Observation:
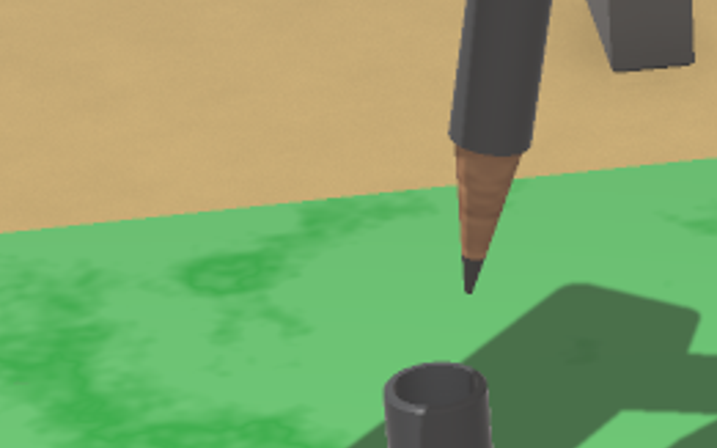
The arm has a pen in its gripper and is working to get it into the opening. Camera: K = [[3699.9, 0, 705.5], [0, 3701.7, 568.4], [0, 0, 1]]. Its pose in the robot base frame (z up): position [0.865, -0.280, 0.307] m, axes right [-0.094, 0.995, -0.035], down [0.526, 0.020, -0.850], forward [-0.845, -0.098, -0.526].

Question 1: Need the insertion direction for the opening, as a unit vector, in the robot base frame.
[0.00, 0.00, -1.00]
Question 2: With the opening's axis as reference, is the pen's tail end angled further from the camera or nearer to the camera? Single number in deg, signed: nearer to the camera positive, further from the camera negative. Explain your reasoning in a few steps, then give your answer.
If it were straight, the pen would be seen about 63° from end-on
It's seen about 64° from end-on
Its tail end leans 64 - 63 = 1° further from the camera, so its leading end points nearer to the camera
Final answer: -1
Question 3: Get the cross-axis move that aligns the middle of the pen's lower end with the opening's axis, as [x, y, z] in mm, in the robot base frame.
[2.3, -4.9, 0.0]
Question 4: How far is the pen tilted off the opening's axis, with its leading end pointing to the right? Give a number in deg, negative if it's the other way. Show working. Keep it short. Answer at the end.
Leading end at (468,292)
30 mm back along its center line: (498,74)
If it were straight, that would be at (451,74)
The difference has a component of 47.0 px to the right
At about 8.13 px/mm, that's 47.0 / 8.13 = 5.8 mm
Its tail end leans asin(5.8 / 30) = 11° that way, so its leading end points to the left
Final answer: -11
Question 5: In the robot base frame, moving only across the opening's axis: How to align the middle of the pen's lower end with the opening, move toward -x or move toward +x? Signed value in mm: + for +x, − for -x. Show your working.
Move to the right ≈ -5.2 mm, along [-0.19, 0.98, 0.00]
Move further from the camera ≈ -1.4 mm, along [-0.98, -0.19, 0.00]
x: -5.2 × -0.19 + -1.4 × -0.98 = 2.4 mm
Final answer: 2.4
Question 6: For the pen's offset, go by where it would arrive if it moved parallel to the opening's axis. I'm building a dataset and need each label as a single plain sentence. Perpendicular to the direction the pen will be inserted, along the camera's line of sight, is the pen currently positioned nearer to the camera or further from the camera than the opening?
It is positioned further from the camera.
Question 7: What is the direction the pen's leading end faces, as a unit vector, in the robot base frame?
[0.05, -0.19, -0.98]
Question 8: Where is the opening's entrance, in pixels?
(435,385)
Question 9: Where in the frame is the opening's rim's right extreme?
(477,382)
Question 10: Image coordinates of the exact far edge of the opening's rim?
(433,365)
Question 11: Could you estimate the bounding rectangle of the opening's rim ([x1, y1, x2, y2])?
[393, 365, 477, 406]
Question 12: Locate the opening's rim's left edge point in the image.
(392,388)
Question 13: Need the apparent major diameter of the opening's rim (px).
84 px
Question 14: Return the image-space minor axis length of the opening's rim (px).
40 px
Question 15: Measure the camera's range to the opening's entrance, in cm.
47.8 cm
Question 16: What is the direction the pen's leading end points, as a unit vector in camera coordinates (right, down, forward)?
[-0.16, 0.86, 0.49]
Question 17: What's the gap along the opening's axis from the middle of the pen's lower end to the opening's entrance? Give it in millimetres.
12.4 mm
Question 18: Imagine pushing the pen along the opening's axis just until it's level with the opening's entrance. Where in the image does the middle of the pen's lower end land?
(475,377)
